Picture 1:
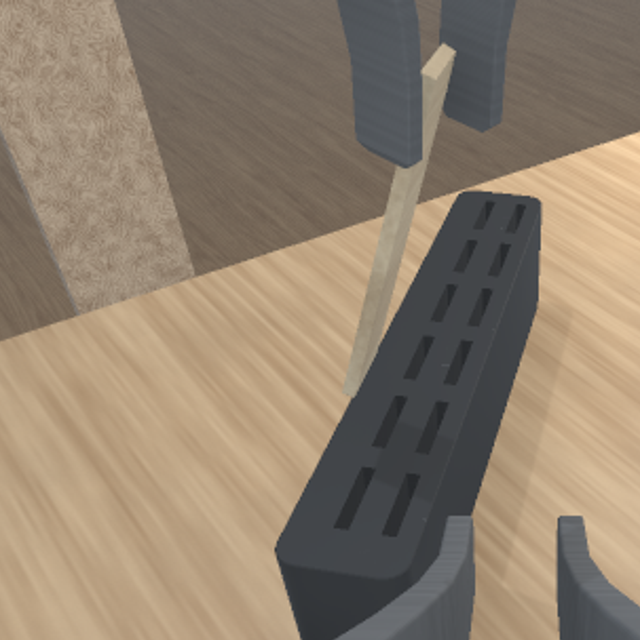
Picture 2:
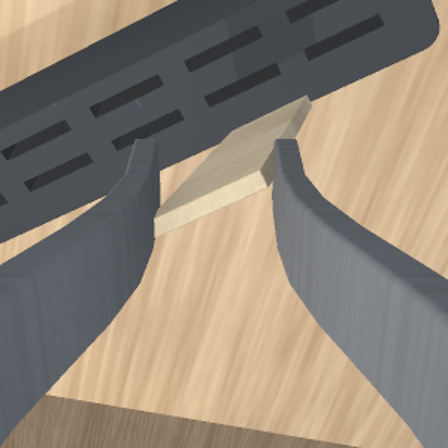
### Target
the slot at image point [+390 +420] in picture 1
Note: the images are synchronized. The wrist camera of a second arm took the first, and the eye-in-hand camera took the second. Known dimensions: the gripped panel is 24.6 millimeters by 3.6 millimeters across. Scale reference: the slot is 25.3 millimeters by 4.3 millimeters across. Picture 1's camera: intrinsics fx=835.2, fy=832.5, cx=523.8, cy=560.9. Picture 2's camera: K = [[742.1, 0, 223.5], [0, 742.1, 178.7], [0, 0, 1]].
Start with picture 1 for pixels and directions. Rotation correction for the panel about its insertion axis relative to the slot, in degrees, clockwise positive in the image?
+2

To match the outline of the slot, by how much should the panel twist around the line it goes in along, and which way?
Clockwise, 2°.

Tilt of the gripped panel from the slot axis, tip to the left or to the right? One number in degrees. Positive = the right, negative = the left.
-18

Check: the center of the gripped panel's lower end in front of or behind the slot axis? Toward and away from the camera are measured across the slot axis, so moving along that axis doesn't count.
In front

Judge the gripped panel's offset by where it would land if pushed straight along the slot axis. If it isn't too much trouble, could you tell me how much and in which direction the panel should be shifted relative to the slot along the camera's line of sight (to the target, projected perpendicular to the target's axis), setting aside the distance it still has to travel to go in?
4.2 mm away from the camera

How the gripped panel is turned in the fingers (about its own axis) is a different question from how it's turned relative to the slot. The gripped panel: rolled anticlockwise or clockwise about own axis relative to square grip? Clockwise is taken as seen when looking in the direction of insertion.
Anticlockwise
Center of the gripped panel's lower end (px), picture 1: (360, 372)
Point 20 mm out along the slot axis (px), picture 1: (383, 366)
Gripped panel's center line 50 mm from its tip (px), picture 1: (402, 207)
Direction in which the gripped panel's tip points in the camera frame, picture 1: [-0.34, 0.64, 0.69]
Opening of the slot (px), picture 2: (242, 85)
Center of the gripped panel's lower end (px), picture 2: (271, 118)
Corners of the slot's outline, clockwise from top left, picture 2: (203, 96), (275, 62), (281, 73), (209, 107)
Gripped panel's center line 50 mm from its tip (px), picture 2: (239, 160)
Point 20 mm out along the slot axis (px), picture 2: (244, 111)
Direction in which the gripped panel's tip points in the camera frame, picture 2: [0.21, -0.27, 0.94]
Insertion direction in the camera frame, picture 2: [-0.01, -0.49, 0.87]
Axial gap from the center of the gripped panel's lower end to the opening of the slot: 21.9 mm
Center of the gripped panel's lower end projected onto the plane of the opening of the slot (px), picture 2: (267, 89)
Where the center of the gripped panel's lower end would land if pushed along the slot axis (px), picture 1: (369, 432)

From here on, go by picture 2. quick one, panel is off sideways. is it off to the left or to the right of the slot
to the right

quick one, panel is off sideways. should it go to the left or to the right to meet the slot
to the left
